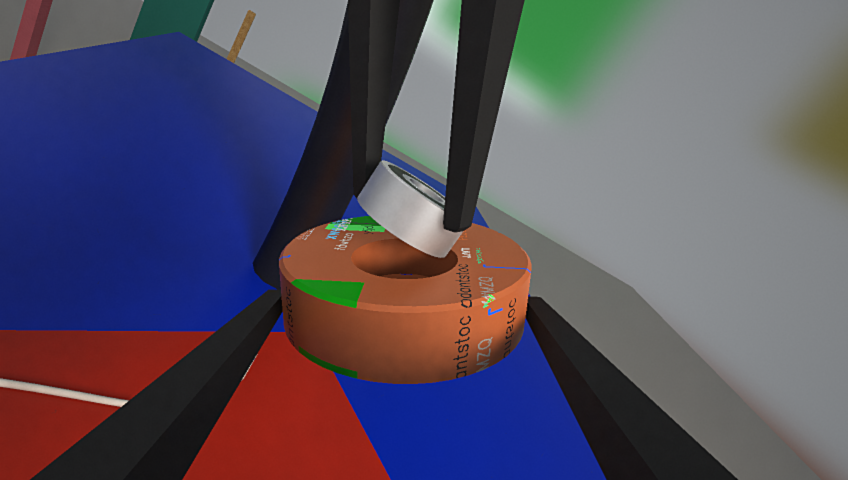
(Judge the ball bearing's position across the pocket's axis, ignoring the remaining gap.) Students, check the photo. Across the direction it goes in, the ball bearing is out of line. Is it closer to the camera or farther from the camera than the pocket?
Farther

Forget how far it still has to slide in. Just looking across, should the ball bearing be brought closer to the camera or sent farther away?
closer

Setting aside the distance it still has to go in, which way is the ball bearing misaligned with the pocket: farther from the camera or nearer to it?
Farther

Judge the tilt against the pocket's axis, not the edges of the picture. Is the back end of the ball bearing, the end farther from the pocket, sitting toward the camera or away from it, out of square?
Away from it

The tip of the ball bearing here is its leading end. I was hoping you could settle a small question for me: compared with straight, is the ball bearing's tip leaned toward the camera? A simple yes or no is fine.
Yes

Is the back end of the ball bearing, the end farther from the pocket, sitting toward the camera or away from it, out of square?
Away from it

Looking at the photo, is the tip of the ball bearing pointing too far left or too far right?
It's pointing too far left.

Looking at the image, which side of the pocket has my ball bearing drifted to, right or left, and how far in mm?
Left, 1 mm

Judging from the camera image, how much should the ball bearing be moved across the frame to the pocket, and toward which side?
1 mm toward the right

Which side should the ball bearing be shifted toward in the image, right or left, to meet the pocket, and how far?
Right, 1 mm
